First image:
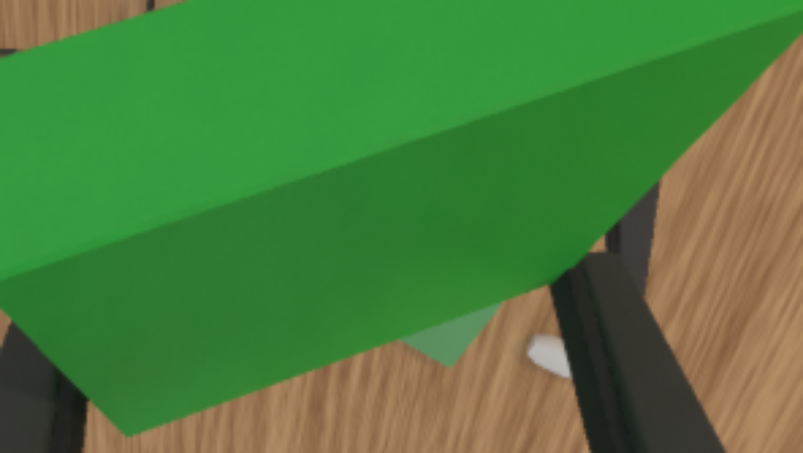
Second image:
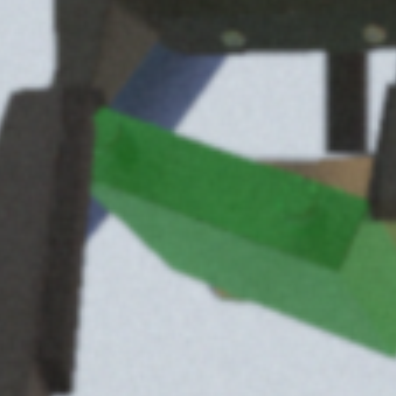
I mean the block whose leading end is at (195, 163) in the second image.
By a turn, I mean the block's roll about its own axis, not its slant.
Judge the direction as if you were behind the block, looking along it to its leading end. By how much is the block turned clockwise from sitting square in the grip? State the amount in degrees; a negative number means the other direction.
-19
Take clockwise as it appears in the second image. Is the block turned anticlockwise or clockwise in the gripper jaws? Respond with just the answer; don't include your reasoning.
Clockwise
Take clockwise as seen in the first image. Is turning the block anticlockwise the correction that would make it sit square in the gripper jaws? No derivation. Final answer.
No
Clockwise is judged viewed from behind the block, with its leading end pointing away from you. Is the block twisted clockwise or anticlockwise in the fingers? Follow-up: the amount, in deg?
Anticlockwise, 19°
